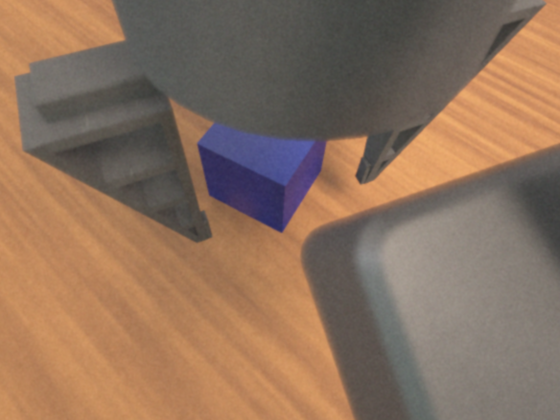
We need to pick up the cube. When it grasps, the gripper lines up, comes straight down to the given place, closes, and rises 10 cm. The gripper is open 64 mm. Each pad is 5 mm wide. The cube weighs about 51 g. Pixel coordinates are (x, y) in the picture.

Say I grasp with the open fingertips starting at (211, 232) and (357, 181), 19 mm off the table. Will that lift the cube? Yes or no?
No
